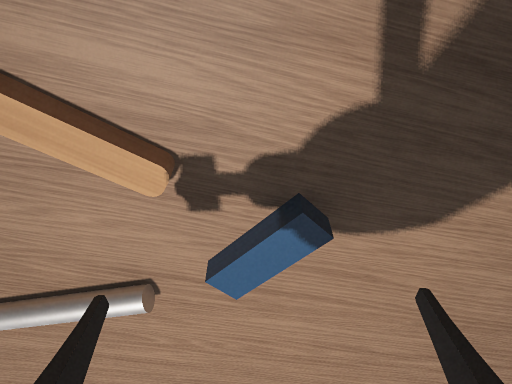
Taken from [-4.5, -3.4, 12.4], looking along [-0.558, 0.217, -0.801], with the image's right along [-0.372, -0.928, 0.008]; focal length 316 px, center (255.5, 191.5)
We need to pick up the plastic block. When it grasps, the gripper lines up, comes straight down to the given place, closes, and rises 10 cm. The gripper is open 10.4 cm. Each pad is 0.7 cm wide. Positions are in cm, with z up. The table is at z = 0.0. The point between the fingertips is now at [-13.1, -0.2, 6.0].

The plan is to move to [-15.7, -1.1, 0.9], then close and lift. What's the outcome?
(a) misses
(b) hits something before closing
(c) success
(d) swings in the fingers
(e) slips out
c
